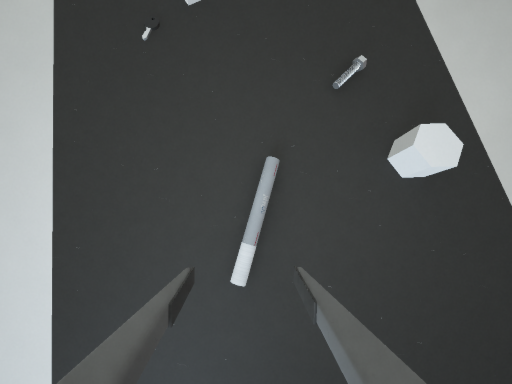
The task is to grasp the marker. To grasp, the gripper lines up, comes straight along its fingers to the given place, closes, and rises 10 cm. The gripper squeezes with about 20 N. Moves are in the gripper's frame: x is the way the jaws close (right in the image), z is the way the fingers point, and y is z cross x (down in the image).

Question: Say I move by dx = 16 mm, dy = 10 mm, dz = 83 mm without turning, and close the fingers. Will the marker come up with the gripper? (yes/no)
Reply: yes

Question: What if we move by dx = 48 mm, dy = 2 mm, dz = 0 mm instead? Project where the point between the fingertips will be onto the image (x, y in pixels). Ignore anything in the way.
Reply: (316, 277)

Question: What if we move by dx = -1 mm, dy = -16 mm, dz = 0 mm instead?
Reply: (243, 249)
